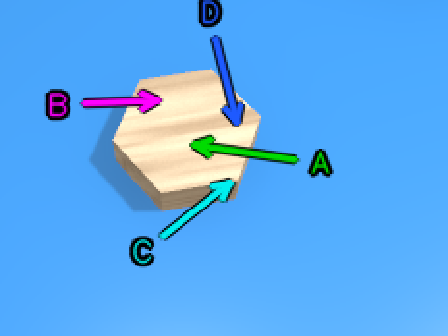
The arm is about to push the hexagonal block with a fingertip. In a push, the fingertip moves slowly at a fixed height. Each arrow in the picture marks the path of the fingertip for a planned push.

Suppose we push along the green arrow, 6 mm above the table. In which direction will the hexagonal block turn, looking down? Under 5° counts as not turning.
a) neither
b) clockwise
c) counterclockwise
a
